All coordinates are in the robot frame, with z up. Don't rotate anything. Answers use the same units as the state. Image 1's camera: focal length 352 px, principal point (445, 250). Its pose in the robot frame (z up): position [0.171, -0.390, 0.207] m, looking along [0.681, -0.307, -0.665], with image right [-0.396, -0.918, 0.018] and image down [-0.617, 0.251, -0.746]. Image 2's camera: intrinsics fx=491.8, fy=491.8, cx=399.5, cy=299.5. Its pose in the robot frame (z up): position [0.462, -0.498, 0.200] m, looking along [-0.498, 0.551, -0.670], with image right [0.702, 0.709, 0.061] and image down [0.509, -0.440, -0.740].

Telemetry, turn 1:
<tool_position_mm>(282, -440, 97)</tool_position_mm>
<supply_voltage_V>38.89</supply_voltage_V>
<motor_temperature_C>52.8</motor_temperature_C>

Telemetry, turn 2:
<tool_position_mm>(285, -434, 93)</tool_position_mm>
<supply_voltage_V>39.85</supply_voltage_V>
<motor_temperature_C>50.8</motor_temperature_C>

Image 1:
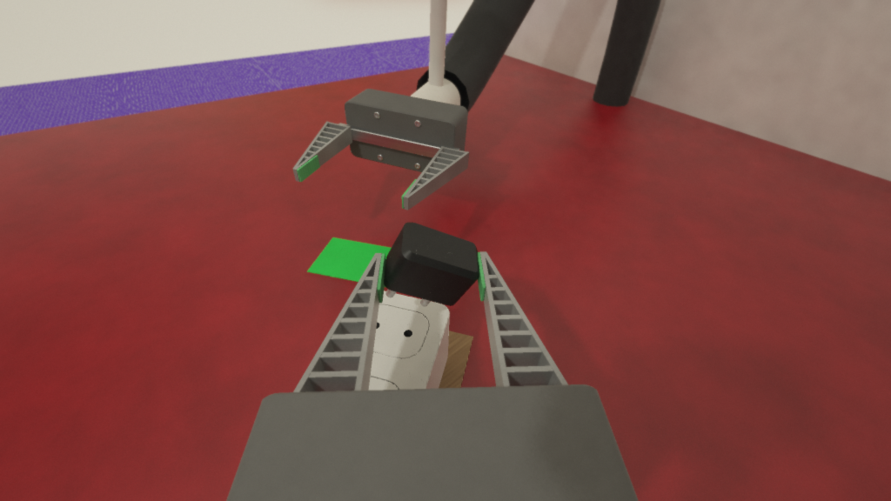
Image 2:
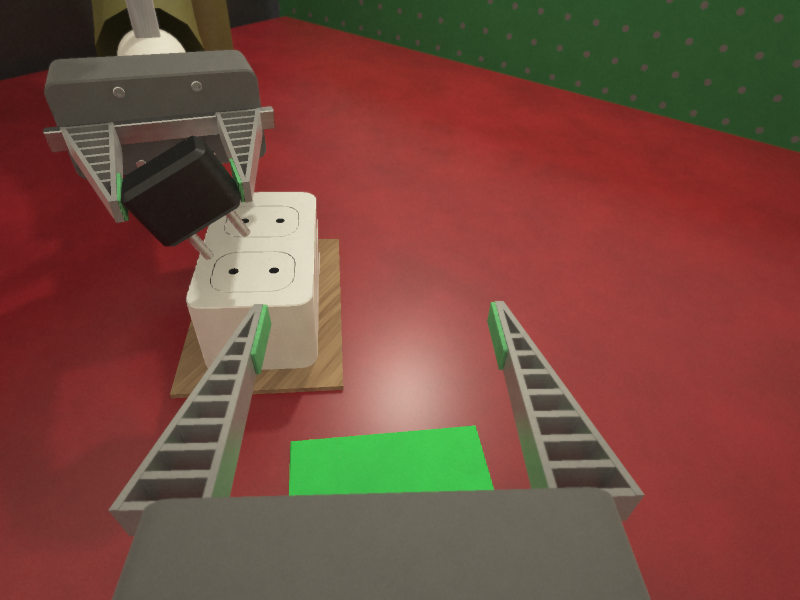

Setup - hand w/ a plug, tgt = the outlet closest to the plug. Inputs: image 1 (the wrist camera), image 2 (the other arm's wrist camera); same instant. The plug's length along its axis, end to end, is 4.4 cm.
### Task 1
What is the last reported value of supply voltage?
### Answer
39.85 V
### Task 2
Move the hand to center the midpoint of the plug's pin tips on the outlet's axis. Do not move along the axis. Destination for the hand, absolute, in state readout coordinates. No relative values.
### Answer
(284, -424, 93)
